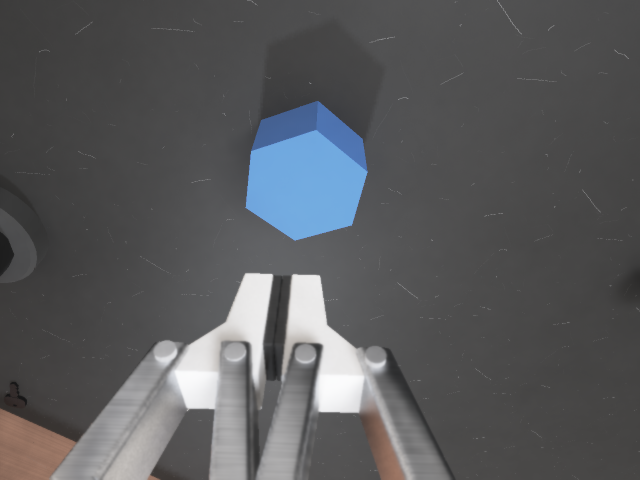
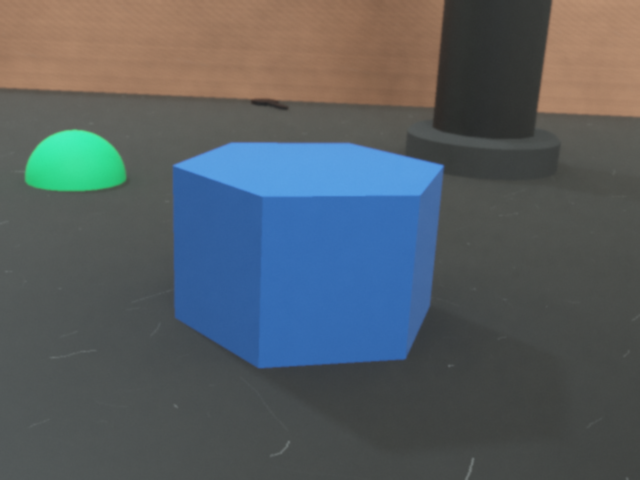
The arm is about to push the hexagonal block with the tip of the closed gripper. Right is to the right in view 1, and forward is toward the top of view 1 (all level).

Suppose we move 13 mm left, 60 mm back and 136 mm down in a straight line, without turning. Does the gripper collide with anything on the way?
Yes.
